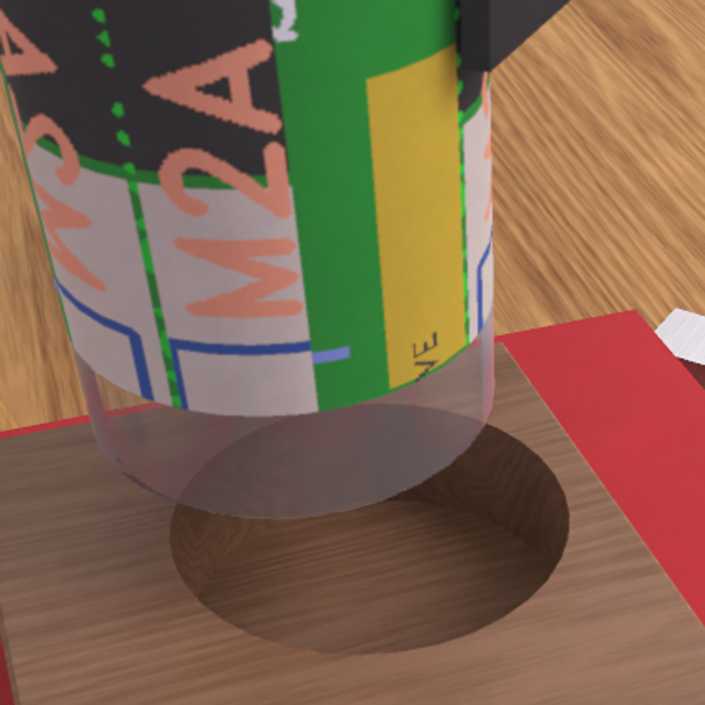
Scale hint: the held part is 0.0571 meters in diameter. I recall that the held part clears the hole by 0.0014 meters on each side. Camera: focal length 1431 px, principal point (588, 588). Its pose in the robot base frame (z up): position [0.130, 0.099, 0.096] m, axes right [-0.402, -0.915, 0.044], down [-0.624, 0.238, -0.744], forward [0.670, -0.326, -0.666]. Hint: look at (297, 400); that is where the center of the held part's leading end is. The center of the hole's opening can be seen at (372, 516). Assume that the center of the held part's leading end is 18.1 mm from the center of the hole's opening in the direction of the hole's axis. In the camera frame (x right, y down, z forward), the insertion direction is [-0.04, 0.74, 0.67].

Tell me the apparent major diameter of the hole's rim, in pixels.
400 px
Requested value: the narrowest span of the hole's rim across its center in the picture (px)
249 px
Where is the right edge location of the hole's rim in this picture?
(566, 500)
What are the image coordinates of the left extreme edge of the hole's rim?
(169, 532)
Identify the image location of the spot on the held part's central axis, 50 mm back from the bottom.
(253, 62)
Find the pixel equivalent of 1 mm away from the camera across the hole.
4.1
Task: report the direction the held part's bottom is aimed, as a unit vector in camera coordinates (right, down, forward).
[-0.03, 0.73, 0.68]
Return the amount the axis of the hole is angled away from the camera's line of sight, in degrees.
51°
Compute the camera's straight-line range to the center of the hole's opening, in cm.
22.0 cm
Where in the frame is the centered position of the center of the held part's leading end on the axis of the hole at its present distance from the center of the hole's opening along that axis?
(365, 418)
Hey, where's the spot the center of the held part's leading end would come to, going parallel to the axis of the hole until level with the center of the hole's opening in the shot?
(308, 498)
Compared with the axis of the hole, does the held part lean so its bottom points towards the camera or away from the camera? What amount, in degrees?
away, 1°
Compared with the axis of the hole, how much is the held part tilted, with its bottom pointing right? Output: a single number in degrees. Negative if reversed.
1
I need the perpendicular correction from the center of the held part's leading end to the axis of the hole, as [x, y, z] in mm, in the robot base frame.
[-7.5, -7.9, 0.0]
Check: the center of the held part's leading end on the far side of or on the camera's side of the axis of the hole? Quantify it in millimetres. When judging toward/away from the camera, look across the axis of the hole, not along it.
far side, 5.5 mm
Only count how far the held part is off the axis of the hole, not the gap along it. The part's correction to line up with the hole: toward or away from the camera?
Toward
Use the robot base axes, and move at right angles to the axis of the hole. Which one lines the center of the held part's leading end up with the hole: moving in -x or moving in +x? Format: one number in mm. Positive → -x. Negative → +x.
7.5
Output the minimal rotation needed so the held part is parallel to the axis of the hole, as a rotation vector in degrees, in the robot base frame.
[1, 1, 0]
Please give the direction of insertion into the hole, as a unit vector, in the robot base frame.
[0.00, 0.00, -1.00]
